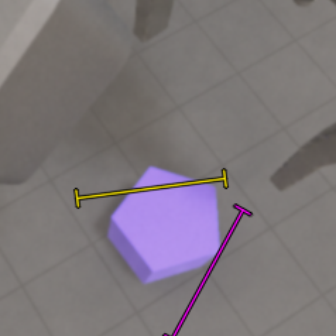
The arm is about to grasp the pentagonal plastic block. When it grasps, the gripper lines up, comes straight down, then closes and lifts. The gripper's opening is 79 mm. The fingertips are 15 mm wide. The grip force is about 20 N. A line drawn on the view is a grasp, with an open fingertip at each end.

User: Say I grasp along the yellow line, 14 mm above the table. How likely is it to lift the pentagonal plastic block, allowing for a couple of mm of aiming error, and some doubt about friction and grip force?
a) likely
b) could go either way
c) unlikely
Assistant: c
